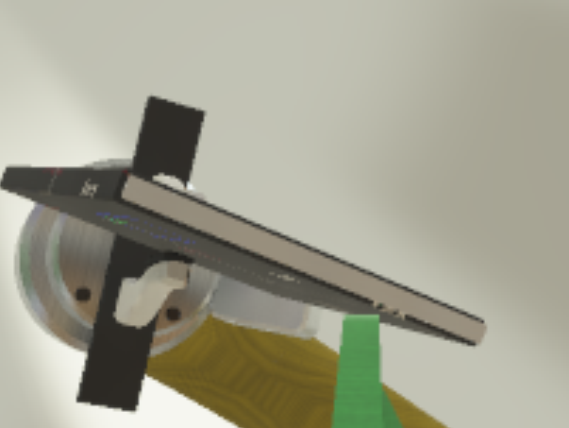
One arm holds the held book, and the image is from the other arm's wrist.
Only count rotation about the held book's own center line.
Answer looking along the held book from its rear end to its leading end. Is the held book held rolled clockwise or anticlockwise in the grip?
Anticlockwise
